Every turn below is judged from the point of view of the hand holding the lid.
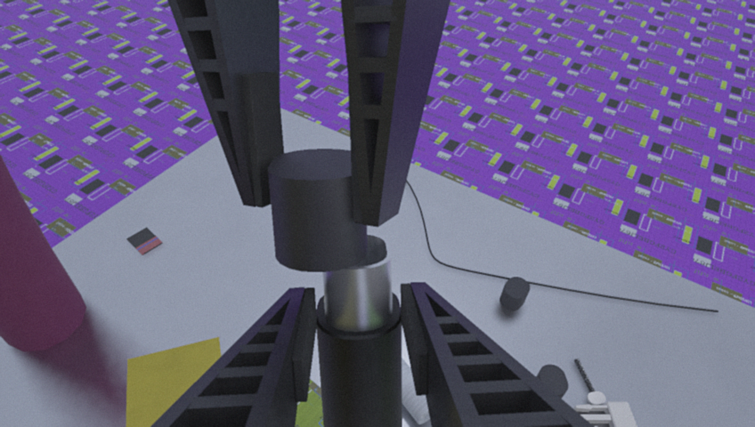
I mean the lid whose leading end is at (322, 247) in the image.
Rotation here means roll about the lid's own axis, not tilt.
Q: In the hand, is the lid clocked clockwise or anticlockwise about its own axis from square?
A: Anticlockwise

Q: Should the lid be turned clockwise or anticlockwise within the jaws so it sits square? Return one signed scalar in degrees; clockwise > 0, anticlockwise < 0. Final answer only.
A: 30
